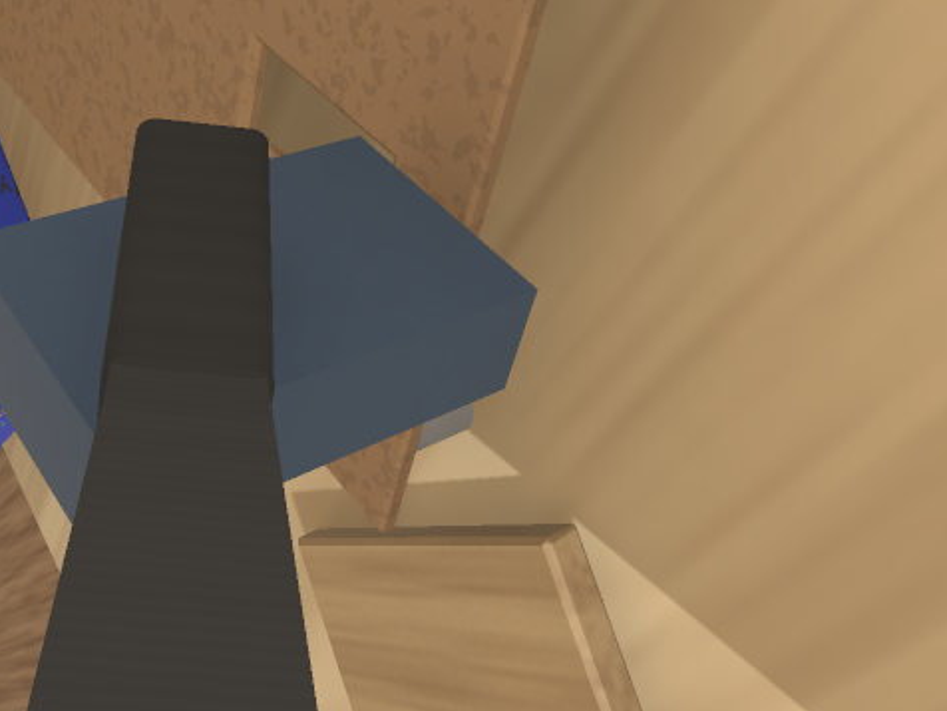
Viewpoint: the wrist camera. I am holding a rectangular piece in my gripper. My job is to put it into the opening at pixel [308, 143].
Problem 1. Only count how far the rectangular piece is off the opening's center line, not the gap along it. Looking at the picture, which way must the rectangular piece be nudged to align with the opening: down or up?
Up
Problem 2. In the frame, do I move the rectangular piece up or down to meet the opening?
up
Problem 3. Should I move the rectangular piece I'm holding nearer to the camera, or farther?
I should move it farther.
